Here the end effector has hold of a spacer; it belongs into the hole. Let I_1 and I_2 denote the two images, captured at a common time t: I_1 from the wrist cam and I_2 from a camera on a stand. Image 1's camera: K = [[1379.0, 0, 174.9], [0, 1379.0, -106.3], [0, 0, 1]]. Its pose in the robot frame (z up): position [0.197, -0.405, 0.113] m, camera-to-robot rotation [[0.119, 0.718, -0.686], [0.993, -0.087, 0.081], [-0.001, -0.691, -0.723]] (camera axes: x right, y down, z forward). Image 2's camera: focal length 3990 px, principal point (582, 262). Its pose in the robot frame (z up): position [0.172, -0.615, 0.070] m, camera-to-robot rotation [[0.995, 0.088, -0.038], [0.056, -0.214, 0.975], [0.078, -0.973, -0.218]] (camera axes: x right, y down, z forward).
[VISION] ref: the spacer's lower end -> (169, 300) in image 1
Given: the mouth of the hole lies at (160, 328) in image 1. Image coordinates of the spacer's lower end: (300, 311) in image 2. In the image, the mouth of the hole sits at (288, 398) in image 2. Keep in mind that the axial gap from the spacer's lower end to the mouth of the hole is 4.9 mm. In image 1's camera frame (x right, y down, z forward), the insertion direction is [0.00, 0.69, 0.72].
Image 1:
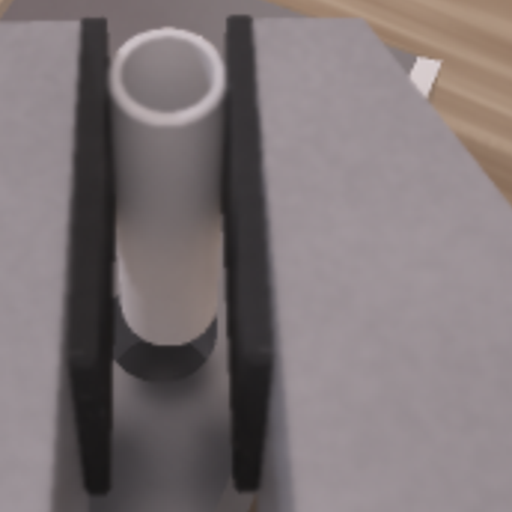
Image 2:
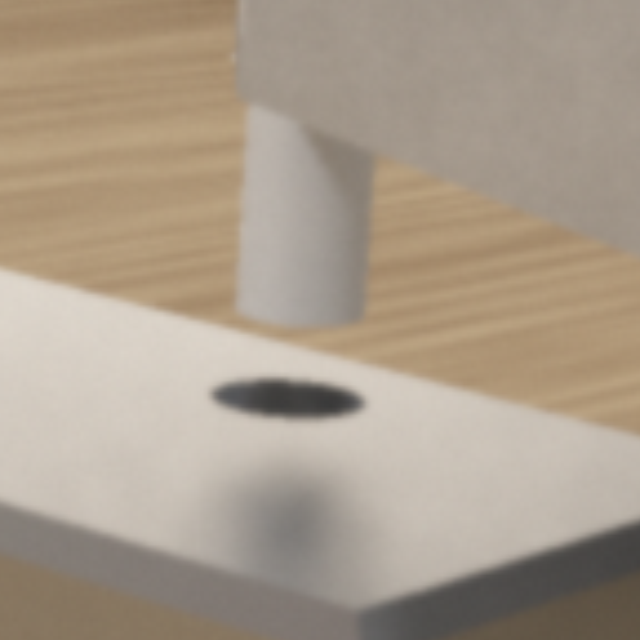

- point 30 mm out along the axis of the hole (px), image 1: (156, 102)
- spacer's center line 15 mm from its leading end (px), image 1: (168, 193)
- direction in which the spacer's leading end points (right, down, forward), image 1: [0.00, 0.69, 0.72]
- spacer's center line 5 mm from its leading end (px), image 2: (306, 223)
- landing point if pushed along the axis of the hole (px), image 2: (295, 396)
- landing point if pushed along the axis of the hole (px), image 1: (169, 330)

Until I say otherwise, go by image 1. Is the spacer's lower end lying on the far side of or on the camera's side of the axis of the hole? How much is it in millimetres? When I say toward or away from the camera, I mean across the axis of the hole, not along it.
0.2 mm to the camera's side
